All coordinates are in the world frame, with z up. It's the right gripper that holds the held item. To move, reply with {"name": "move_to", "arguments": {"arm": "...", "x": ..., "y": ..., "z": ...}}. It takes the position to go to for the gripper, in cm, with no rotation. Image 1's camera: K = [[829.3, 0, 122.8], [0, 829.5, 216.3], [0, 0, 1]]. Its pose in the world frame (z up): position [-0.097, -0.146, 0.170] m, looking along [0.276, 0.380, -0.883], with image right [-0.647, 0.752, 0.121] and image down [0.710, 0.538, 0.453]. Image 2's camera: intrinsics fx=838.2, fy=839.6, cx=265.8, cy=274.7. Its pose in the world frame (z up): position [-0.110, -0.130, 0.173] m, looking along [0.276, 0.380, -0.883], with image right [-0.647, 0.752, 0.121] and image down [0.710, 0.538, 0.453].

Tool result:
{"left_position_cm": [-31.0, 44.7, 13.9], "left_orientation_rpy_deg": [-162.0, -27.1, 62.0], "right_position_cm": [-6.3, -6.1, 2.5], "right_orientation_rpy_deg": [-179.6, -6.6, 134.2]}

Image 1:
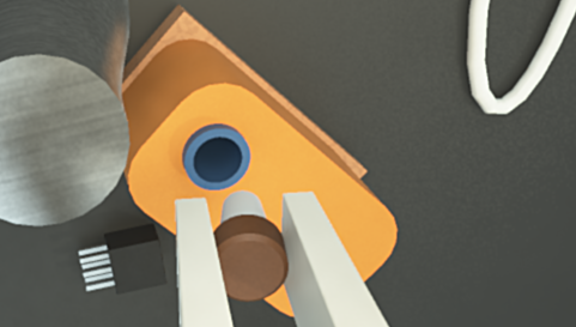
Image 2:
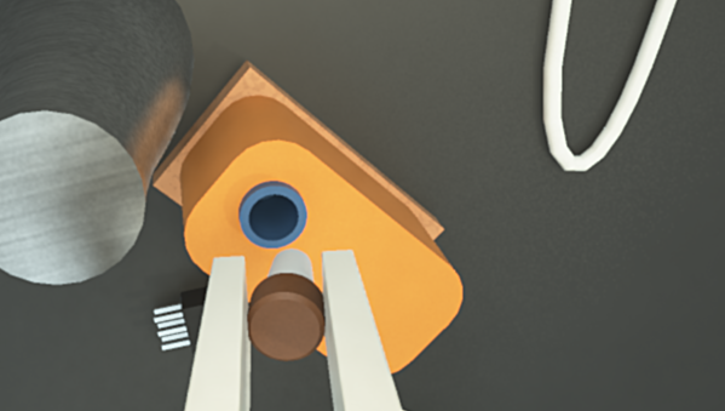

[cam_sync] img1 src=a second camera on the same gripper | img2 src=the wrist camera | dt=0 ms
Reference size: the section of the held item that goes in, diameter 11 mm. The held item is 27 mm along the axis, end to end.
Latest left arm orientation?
[-162.0, -27.1, 62.0]
